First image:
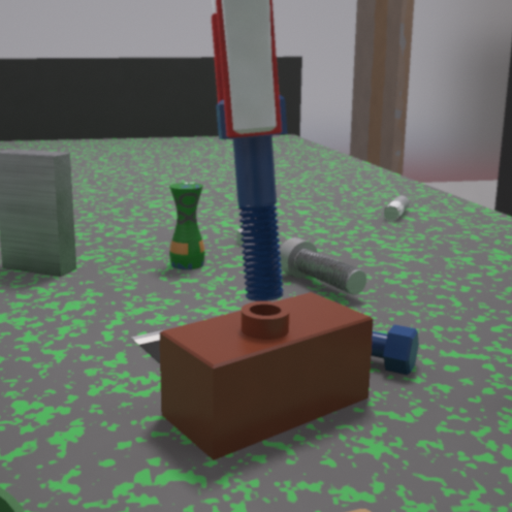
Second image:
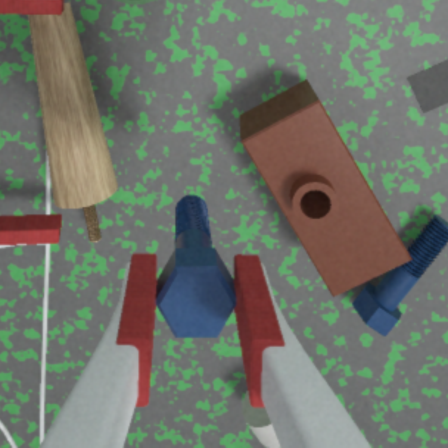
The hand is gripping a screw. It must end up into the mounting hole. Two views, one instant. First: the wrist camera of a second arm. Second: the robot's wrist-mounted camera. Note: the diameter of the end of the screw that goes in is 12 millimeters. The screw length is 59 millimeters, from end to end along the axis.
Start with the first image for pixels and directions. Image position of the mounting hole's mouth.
(265, 309)

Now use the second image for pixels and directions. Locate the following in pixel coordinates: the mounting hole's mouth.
(315, 204)

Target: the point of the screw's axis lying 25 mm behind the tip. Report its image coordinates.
(193, 241)

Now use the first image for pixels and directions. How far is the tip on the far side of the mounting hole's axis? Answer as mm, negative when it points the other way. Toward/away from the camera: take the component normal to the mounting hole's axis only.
-49.2

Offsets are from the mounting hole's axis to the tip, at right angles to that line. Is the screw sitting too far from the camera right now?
No

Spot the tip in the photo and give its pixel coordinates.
(264, 296)

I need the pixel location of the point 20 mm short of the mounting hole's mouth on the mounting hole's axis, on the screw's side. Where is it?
(266, 260)

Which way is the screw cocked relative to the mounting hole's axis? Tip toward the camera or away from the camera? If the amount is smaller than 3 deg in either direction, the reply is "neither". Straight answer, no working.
toward

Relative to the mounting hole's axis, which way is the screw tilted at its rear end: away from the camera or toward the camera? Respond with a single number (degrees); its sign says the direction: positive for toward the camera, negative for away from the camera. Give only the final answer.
-5

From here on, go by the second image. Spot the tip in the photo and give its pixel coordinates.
(191, 209)

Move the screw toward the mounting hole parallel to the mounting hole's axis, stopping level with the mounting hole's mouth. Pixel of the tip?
(195, 182)

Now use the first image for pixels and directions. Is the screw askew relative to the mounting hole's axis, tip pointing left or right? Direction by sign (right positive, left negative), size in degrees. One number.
+5

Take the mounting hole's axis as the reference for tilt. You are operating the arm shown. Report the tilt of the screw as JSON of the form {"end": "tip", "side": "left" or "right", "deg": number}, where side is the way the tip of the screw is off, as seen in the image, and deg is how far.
{"end": "tip", "side": "right", "deg": 5}

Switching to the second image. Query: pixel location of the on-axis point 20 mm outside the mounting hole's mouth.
(324, 230)

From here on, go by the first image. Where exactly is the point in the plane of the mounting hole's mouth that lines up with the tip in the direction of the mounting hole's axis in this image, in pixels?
(263, 367)

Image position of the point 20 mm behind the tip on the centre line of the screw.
(259, 231)

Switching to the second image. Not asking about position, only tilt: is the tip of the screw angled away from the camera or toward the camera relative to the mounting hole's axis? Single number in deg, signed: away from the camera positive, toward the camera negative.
+4

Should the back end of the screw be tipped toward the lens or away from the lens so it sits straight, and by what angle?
Away from the lens, 4°

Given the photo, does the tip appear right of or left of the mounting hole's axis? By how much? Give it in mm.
47.4 mm left

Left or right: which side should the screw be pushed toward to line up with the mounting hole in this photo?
right
